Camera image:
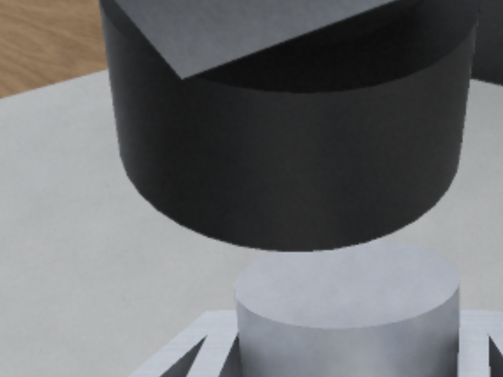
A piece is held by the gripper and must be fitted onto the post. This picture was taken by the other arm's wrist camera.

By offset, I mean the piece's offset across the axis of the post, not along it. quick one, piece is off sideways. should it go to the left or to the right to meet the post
to the right
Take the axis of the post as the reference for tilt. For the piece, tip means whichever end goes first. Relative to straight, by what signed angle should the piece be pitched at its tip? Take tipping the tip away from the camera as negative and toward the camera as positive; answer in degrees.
+21°
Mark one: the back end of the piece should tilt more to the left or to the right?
left
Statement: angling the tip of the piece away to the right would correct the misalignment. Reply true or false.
true
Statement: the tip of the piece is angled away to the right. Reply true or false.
false
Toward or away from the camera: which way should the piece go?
Away from the camera
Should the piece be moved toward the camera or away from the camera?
away from the camera
